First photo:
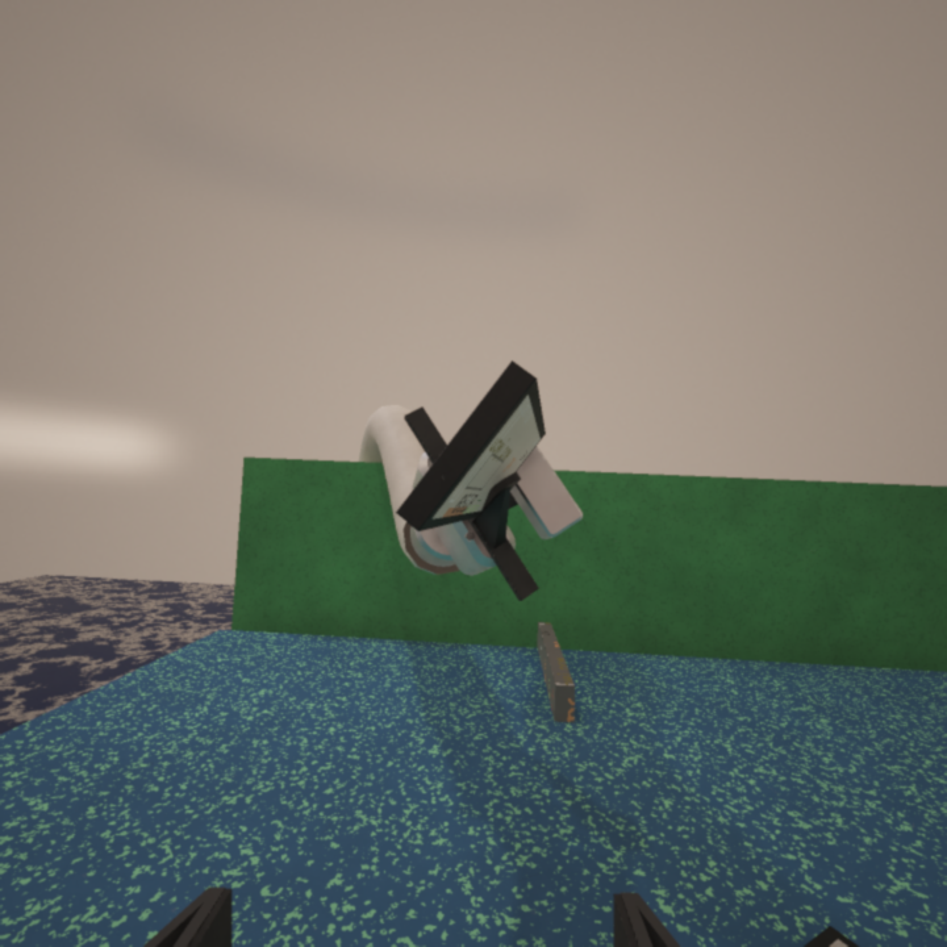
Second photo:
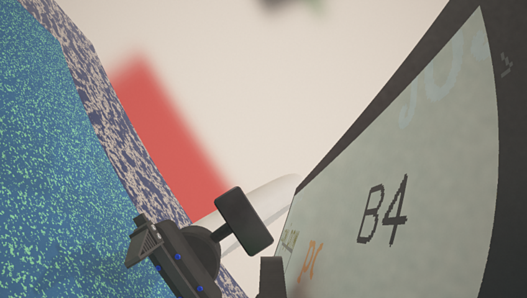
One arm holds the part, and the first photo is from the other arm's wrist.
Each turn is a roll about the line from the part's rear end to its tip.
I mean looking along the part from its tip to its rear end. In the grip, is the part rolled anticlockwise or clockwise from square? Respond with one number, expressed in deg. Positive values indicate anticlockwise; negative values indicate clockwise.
19
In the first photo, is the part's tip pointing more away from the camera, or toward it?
Toward
